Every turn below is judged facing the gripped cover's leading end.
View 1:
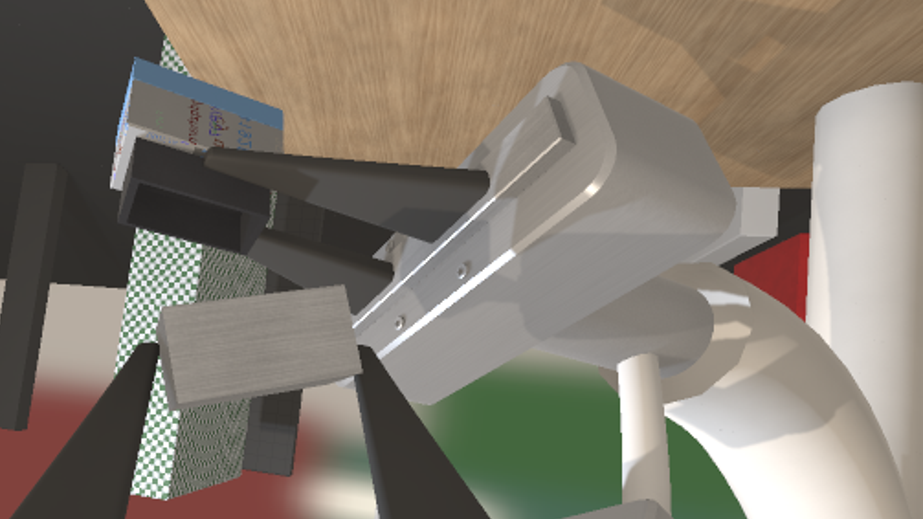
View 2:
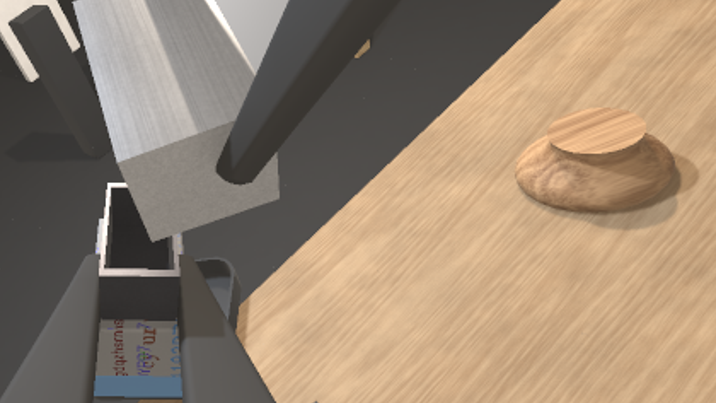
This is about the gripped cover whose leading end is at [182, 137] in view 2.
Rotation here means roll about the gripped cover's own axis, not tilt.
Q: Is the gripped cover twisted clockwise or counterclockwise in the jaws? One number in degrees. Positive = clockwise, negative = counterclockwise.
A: -13.4
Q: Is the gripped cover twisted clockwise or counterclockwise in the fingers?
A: counterclockwise
